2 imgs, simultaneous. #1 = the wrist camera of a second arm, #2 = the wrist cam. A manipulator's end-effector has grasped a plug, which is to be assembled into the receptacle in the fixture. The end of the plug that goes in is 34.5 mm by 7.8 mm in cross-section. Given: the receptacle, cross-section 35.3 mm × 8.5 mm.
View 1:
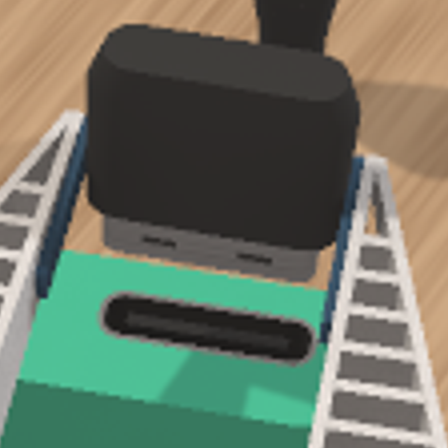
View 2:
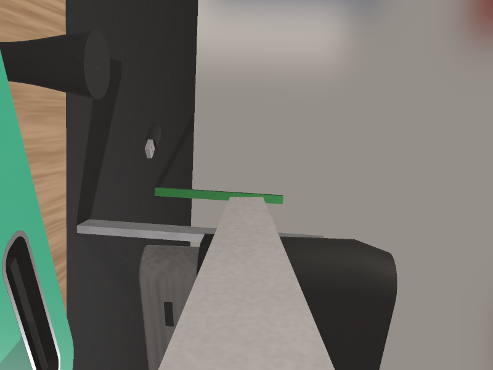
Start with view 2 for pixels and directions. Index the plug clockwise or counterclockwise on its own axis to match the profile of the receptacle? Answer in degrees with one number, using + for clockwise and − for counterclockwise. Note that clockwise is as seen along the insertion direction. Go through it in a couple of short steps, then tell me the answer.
Across its leading end, its midline runs from [145, 345] to [153, 312]
Matched to the receptacle, that would run from [145, 345] to [153, 312]
So it's rolled about 0°
=> 0

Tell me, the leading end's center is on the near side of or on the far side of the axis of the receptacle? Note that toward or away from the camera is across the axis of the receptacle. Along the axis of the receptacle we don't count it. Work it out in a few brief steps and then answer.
View 2: leading end at [149, 328], receptacle at [35, 320]
View 1: leading end at [209, 249], receptacle at [207, 328]
Let g be the gap along the axis, d the offset away from view 2's camera, and s the offset downward in view 2
s ≈ 1.2 mm
In view 2 it looks 19.2 mm out along the axis: 0.93 g + 0.37 d = 19.2
In view 1 it looks -0.3 mm across the axis (right is positive): 0.82 d + 0.58 s = -0.3
Solving: g = 21.1 mm, d = -1.2 mm
=> Near side

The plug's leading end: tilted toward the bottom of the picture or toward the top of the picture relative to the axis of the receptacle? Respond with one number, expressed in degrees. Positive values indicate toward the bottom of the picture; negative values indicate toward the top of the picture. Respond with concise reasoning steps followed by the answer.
Leading end at [149, 328]
30 mm back along its center line: [317, 335]
If it were straight, that would be at [317, 328]
The difference has a component of 6.2 px toward the bottom of the picture
At about 5.83 px/mm, that's 6.2 / 5.83 = 1.1 mm
Its rear end leans asin(1.1 / 30) = 2° that way, so its leading end points toward the top of the picture
=> -2

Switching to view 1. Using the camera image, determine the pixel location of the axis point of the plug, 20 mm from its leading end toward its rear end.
[216, 162]

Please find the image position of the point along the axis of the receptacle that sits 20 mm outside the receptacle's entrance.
[211, 247]

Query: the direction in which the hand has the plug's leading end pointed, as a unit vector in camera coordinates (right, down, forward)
[-0.01, 0.57, 0.82]

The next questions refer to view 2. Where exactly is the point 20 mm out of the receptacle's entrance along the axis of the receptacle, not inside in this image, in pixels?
[145, 321]

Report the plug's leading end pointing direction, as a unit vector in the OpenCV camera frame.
[-1.00, -0.04, 0.01]

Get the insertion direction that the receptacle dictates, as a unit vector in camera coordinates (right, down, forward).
[-1.00, 0.00, 0.00]

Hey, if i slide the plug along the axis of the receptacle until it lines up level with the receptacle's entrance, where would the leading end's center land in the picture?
[31, 327]

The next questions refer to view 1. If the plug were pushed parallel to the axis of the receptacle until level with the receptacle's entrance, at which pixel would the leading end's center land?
[205, 335]
